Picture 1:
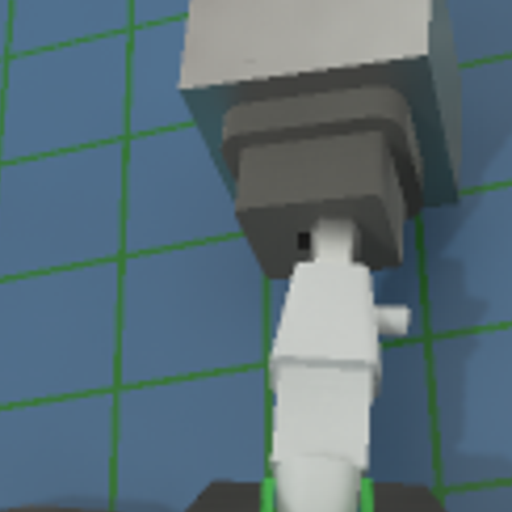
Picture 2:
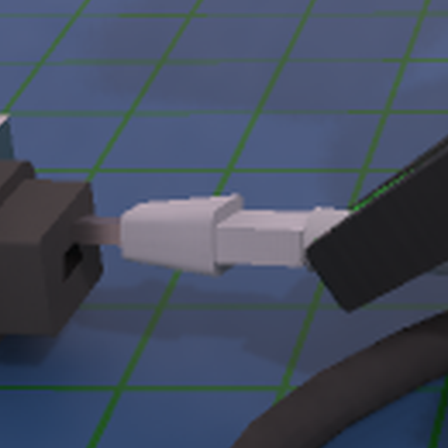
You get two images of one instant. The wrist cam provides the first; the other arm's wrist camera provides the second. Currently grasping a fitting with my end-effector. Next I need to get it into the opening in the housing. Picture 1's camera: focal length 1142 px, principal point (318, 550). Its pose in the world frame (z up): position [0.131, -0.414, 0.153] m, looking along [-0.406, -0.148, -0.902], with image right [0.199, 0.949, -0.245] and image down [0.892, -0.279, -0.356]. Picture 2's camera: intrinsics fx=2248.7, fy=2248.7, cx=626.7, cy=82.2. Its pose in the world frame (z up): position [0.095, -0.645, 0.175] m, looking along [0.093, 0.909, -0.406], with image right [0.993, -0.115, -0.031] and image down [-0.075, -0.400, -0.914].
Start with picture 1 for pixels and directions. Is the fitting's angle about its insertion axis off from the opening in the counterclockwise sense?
No.

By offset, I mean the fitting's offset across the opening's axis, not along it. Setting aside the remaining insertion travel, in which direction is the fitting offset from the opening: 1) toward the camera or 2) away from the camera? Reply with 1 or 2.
1

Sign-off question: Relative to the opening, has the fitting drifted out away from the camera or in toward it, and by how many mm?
In toward the camera, 3.0 mm
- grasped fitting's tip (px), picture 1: (335, 223)
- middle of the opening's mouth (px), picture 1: (320, 239)
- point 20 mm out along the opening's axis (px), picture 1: (307, 419)
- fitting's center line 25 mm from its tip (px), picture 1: (320, 456)
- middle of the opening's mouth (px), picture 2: (72, 258)
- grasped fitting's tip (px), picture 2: (78, 228)
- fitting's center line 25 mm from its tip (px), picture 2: (298, 239)
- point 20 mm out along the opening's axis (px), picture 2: (248, 266)
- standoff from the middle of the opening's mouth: 0.2 mm
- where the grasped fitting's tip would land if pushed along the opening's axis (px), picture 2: (77, 228)
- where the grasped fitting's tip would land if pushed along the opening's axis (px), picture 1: (335, 222)
